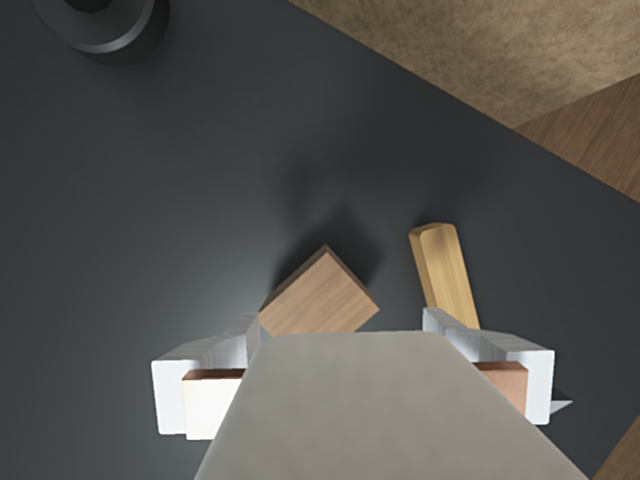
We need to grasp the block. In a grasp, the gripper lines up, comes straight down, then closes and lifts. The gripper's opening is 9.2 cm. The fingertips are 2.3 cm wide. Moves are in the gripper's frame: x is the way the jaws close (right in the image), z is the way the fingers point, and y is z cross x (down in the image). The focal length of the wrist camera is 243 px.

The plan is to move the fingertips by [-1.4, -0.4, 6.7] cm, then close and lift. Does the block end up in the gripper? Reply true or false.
true

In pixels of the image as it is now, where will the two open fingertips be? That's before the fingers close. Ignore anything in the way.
[262, 288] and [371, 285]

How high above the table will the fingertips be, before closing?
0.8 cm
